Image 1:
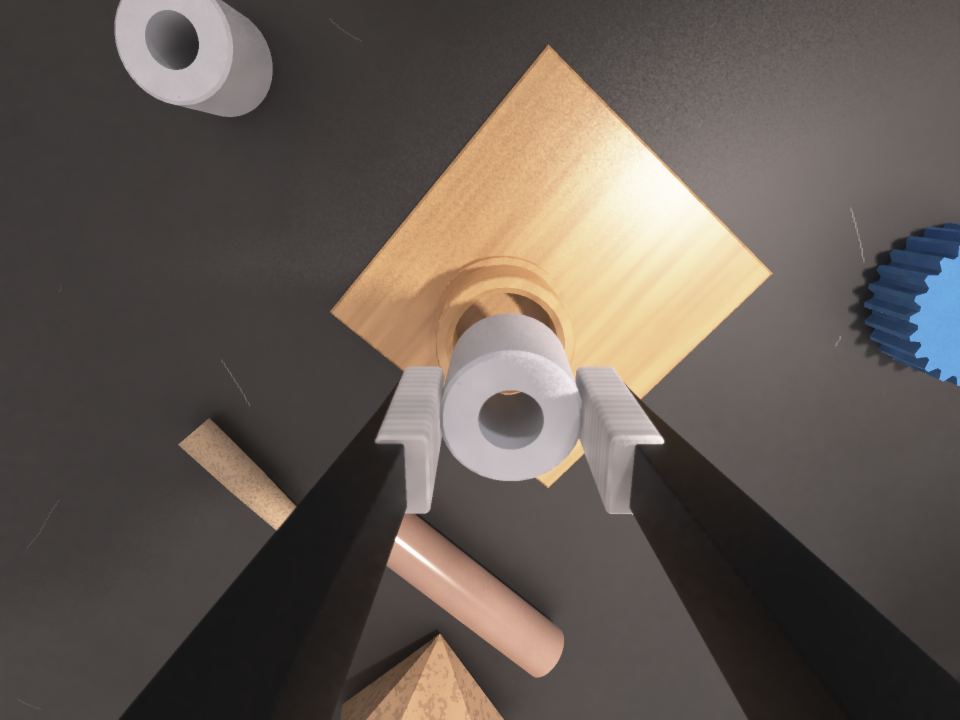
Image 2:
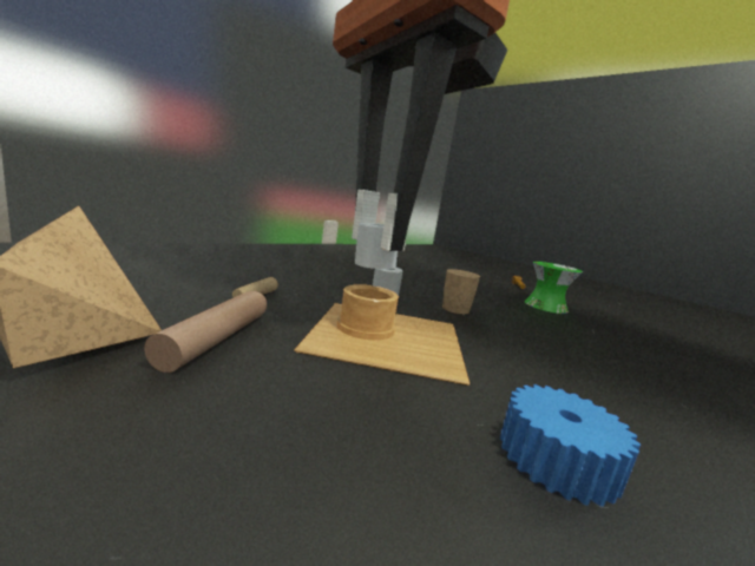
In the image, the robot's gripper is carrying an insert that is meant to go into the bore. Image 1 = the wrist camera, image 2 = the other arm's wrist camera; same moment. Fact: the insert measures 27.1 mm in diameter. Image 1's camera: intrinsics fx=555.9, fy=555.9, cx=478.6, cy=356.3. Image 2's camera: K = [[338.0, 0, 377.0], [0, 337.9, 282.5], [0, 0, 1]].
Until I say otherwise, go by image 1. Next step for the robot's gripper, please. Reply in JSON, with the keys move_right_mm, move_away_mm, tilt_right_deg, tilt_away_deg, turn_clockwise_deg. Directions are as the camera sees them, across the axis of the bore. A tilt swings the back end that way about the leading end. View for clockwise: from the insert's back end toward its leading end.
{"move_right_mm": 0.0, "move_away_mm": 0.0, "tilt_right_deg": 2, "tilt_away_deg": -2, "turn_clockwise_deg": 0}
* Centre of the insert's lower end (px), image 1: [508, 370]
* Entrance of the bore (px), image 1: [505, 346]
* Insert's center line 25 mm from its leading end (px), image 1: [510, 417]
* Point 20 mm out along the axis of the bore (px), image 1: [508, 371]
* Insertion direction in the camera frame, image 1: [0.01, -0.30, 0.95]
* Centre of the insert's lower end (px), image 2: [375, 264]
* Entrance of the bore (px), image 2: [371, 292]
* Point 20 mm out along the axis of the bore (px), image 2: [375, 263]
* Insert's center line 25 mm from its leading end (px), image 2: [379, 226]
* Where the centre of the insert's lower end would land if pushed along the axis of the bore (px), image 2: [371, 292]
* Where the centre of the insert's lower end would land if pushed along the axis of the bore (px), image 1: [505, 346]
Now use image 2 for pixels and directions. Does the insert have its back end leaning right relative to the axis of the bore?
No
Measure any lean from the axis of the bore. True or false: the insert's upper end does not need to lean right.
false
